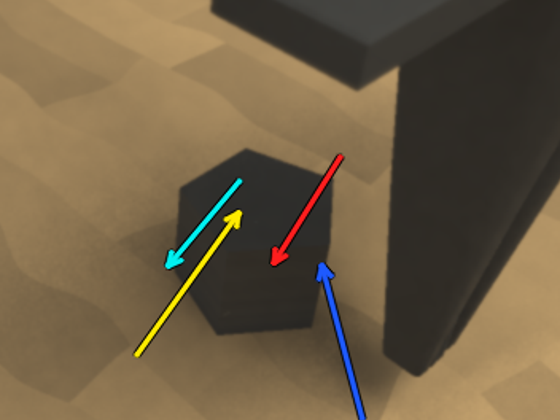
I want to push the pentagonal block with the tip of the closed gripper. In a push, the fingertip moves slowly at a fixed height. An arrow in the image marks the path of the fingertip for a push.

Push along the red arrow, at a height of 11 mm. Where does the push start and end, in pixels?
From (340, 156) to (273, 263)

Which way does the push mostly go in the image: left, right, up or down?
down

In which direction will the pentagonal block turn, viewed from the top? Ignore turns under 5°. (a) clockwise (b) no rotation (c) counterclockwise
a
